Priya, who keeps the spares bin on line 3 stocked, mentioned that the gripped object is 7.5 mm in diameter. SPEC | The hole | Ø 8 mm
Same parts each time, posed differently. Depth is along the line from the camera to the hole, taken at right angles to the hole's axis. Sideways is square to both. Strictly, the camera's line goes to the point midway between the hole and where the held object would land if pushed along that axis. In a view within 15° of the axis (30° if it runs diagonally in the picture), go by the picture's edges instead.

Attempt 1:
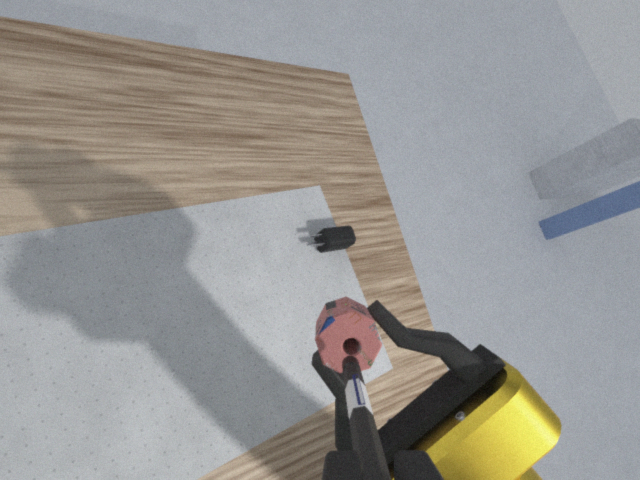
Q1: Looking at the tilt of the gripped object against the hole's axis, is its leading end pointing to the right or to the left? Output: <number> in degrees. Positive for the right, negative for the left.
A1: 0
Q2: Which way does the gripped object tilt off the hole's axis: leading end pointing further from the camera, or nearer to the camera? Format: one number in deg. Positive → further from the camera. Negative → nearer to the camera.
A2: +2
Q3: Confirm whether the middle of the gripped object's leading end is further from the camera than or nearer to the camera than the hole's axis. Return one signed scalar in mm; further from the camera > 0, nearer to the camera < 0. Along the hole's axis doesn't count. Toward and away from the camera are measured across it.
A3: +4

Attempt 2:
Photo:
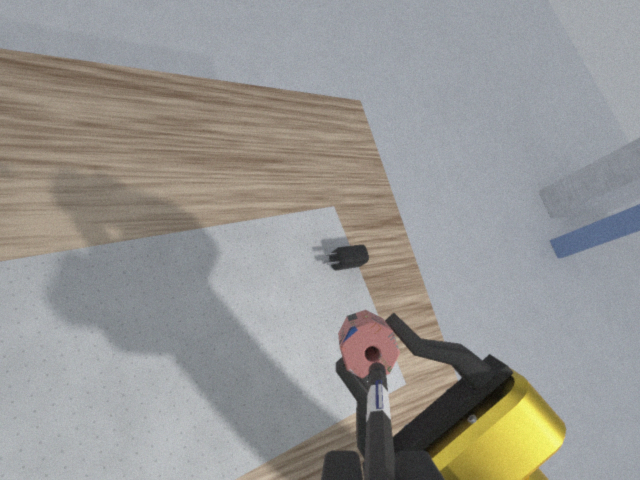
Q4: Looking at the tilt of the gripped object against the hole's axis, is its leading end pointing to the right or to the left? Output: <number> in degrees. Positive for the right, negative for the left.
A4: +6
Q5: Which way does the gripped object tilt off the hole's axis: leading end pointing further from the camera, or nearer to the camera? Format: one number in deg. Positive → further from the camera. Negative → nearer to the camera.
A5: +3
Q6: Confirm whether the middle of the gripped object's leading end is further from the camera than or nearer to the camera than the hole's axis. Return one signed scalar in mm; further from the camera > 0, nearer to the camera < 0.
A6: -2

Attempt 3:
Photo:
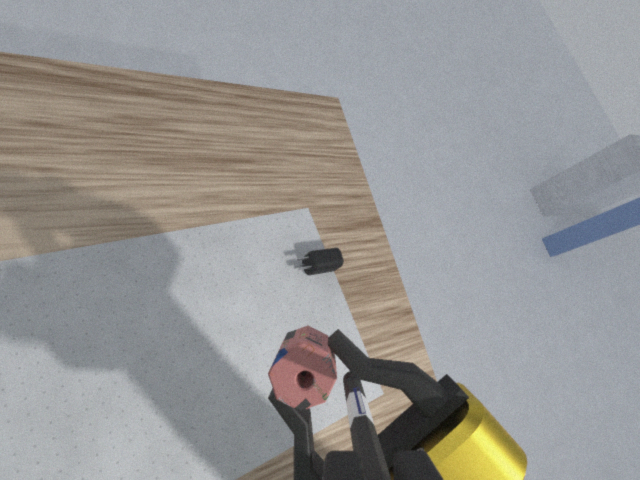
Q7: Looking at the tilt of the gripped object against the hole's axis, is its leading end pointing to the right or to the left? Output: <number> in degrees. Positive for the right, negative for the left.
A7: 0
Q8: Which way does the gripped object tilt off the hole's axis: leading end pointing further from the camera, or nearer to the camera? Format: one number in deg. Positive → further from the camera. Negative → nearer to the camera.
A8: +3
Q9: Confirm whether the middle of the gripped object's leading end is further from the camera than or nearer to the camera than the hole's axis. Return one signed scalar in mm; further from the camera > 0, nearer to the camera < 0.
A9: -1
